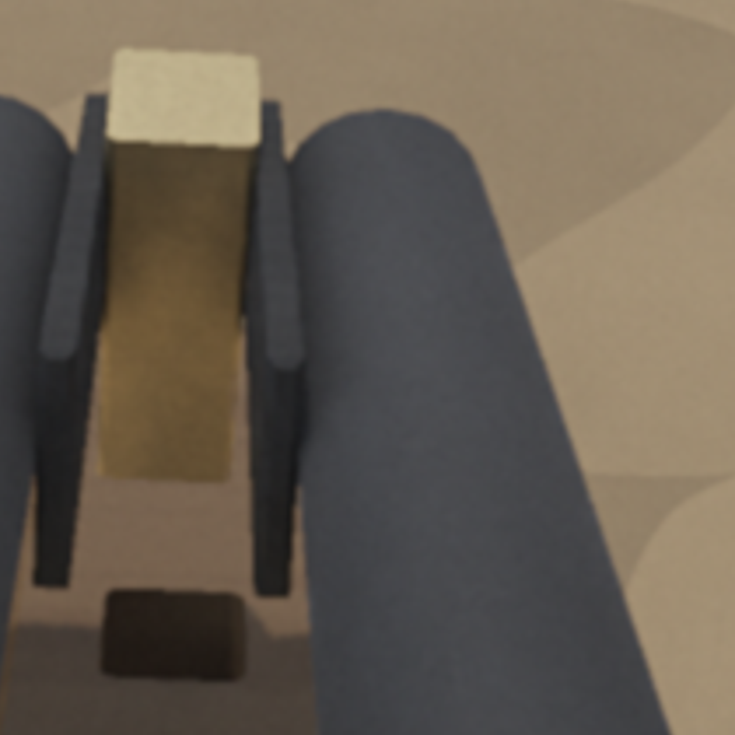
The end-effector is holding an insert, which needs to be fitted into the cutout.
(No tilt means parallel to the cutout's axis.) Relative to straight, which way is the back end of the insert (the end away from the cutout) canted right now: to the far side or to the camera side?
Camera side

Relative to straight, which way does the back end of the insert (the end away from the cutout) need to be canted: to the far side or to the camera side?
Far side

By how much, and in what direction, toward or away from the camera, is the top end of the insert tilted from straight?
16° toward the camera

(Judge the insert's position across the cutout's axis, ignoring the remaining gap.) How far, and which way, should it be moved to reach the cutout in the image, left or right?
1.1 mm right

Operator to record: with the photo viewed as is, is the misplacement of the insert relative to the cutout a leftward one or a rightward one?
Leftward

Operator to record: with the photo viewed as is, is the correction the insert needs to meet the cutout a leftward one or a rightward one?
Rightward
